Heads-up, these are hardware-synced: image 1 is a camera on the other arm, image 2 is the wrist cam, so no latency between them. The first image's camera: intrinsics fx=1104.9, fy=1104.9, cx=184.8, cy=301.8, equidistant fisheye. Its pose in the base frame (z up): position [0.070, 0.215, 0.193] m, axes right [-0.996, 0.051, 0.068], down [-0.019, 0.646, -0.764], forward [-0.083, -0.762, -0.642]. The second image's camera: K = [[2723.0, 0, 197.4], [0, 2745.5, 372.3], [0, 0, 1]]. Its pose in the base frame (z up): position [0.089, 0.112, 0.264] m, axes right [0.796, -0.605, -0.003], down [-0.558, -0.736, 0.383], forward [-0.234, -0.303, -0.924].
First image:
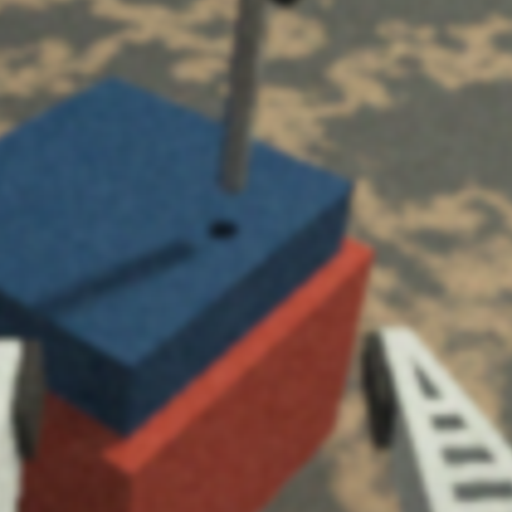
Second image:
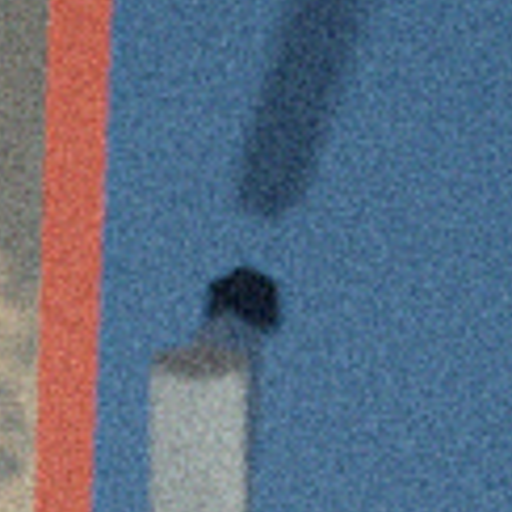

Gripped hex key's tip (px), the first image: (229, 187)
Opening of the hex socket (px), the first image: (220, 228)
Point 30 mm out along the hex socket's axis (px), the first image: (236, 86)
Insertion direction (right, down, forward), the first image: [-0.07, 0.76, 0.64]
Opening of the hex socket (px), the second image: (245, 304)
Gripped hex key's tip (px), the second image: (228, 347)
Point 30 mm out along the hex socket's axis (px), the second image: (250, 472)
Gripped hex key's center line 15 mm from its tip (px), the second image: (220, 426)
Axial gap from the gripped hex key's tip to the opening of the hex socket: 10 mm
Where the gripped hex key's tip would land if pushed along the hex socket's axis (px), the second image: (227, 296)
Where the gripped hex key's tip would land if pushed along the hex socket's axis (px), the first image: (224, 233)

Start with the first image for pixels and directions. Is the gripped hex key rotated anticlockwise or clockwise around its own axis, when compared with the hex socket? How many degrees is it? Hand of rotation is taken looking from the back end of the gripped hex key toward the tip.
3° anticlockwise

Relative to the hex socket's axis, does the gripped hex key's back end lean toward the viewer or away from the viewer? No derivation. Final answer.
Toward

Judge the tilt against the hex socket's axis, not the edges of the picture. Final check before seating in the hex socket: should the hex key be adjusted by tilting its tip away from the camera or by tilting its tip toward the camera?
It should be adjusted by tilting its tip 3° toward the camera.

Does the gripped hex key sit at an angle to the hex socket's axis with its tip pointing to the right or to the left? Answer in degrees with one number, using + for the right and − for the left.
-1

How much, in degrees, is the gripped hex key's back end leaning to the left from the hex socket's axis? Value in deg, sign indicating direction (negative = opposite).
-1

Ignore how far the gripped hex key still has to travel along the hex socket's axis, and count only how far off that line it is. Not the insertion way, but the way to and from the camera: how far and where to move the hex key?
1 mm farther from the camera

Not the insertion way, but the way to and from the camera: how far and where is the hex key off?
1 mm too close to the camera

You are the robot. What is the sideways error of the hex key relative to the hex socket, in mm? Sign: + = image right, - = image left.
+1 mm

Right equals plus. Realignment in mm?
-1 mm
